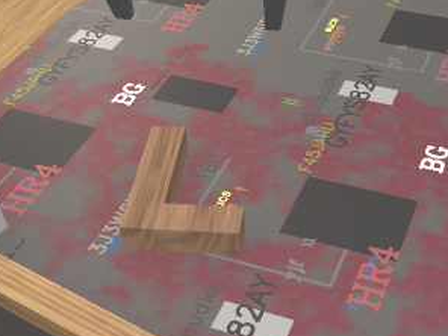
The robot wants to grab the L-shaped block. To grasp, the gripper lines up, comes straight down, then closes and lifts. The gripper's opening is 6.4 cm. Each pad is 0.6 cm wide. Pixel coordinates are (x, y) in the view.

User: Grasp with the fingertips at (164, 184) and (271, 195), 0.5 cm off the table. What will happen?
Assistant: A finger hits the L-shaped block on the way in.
